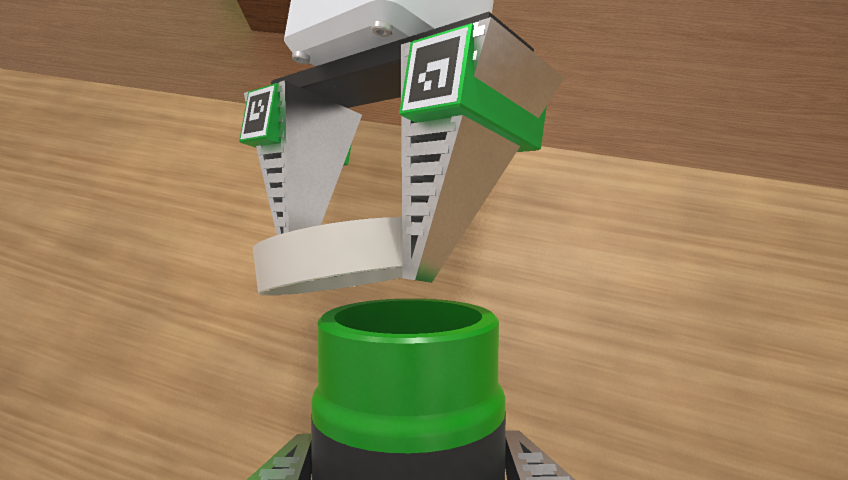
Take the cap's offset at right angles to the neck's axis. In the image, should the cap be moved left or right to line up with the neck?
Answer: Right

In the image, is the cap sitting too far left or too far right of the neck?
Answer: Left

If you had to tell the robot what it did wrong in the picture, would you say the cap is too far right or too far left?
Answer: I'd say it's too far left.

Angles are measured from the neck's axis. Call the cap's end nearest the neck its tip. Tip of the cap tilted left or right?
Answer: Right

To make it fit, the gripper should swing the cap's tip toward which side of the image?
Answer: Left

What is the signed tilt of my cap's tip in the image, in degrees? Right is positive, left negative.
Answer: 8°

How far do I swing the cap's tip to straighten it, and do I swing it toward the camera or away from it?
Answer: 13°, away from the camera

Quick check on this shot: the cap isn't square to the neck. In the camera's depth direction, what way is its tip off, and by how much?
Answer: Toward the camera, 13°

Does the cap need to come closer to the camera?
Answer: Yes.
